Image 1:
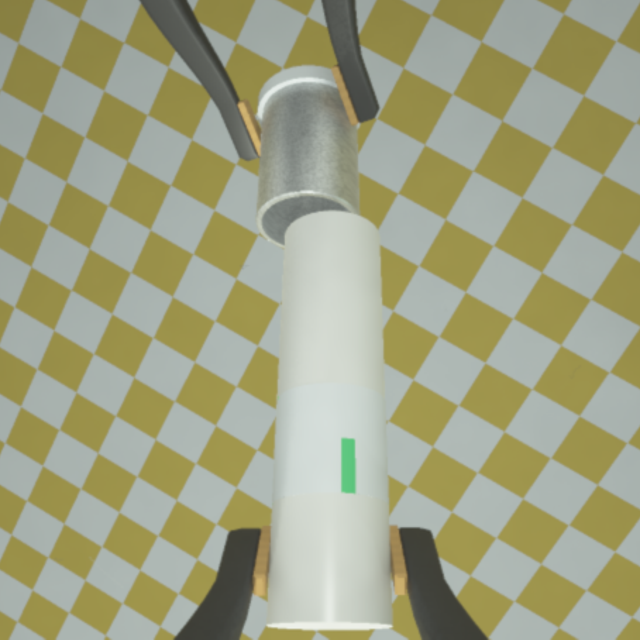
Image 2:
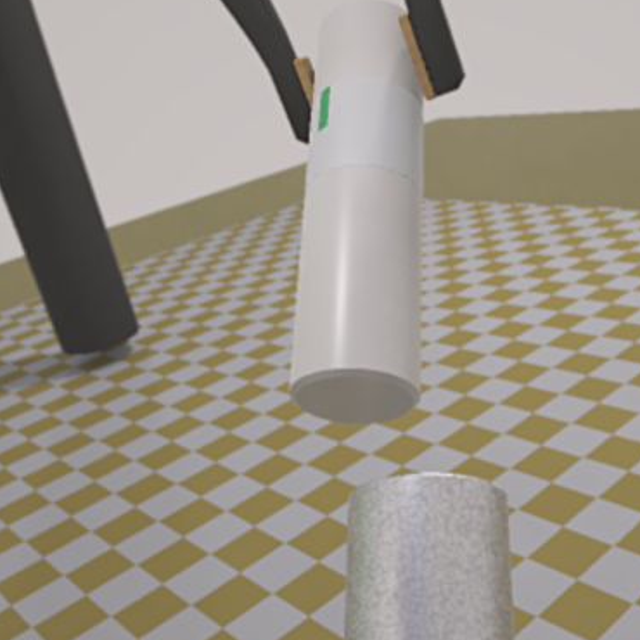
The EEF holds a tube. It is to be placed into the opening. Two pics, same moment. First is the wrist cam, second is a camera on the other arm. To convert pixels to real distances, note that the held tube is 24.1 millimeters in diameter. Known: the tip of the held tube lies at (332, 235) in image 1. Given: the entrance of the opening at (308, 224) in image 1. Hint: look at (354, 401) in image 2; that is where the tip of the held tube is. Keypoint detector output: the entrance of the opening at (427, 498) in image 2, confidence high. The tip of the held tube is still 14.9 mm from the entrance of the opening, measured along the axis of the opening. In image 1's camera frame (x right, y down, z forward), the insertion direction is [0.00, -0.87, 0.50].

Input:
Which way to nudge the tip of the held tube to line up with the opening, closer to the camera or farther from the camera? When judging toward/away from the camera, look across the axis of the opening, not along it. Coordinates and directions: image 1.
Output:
Farther
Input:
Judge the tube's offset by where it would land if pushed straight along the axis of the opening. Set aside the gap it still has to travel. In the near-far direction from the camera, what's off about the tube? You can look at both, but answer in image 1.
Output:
It's too near the camera.
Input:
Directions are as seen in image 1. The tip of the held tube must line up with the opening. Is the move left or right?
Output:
Left
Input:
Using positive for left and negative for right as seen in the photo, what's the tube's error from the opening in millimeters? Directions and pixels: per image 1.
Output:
-6.5 mm
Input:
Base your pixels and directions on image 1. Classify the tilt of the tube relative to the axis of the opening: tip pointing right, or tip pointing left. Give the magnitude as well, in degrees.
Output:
1 degree right
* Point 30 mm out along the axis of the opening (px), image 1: (306, 317)
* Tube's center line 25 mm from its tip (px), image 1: (331, 323)
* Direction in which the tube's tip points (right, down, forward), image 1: [0.01, -0.87, 0.49]
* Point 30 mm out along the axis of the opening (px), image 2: (426, 355)
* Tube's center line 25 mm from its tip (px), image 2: (360, 284)
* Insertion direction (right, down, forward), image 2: [0.00, 0.91, -0.42]
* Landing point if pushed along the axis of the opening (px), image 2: (352, 479)
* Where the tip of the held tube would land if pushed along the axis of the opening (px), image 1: (331, 189)
